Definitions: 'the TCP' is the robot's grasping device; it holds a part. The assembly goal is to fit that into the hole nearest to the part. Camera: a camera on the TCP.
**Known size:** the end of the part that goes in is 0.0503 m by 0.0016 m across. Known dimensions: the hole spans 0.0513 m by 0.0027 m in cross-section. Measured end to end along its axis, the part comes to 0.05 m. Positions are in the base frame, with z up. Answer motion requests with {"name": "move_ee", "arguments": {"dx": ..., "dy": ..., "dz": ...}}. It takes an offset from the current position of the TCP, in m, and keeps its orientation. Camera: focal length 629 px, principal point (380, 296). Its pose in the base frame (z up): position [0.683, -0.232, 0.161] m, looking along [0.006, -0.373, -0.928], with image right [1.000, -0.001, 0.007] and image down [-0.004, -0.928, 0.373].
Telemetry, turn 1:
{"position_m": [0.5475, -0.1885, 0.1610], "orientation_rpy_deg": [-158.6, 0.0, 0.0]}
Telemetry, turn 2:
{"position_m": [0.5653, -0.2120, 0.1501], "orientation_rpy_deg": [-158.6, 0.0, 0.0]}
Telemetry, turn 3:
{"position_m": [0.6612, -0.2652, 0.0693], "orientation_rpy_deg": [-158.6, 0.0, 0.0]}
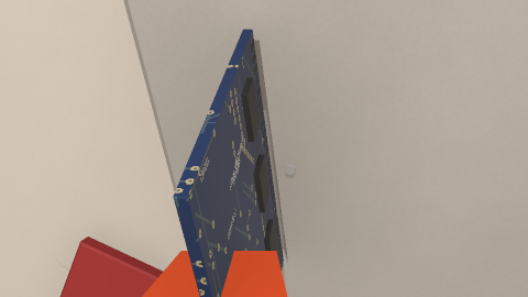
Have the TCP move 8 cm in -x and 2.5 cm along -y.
{"name": "move_ee", "arguments": {"dx": -0.0800, "dy": -0.0250, "dz": 0.0000}}
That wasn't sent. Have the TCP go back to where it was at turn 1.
{"name": "move_ee", "arguments": {"dx": -0.1137, "dy": 0.0767, "dz": 0.0917}}
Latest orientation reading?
[-158.6, 0.0, 0.0]
